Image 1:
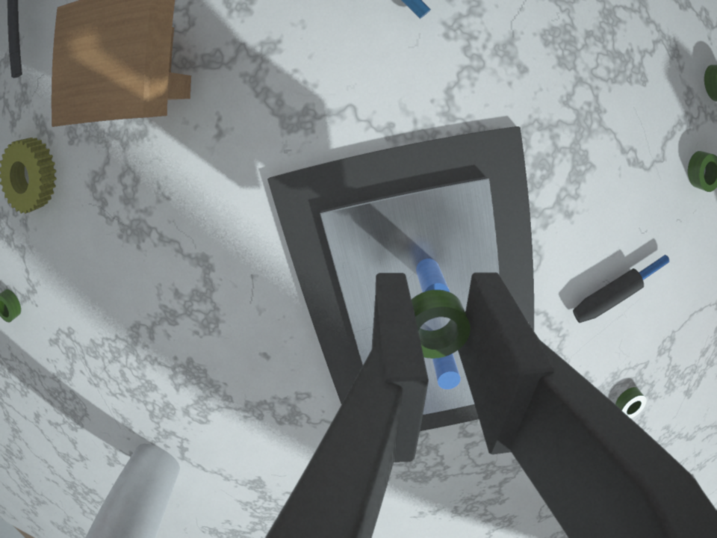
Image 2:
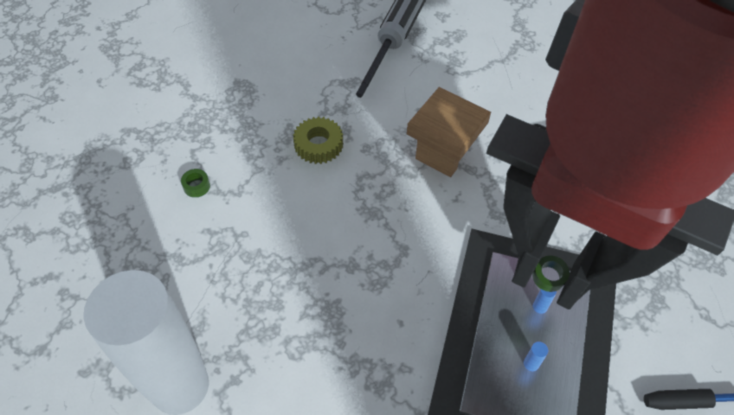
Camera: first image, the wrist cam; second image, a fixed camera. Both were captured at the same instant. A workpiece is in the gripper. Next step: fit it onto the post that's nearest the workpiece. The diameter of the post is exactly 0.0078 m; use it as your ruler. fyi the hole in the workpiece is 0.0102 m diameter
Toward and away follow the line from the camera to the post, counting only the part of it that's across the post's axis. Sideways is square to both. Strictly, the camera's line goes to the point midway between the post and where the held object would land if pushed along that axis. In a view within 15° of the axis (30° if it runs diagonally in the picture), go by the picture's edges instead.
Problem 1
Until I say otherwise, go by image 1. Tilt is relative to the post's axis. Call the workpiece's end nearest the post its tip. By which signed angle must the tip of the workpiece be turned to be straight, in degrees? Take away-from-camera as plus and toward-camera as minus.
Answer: +6.1°
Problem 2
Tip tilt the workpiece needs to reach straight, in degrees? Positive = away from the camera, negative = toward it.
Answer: +6.1°
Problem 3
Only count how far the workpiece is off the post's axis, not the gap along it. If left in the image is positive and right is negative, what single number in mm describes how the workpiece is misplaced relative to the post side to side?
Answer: +3 mm
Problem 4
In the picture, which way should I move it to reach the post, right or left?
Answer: right
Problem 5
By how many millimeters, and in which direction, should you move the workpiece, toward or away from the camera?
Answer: 1 mm away from the camera
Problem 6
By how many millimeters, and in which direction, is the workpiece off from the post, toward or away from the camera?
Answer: 1 mm toward the camera
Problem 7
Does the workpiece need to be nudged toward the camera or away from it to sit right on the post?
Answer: Away from it
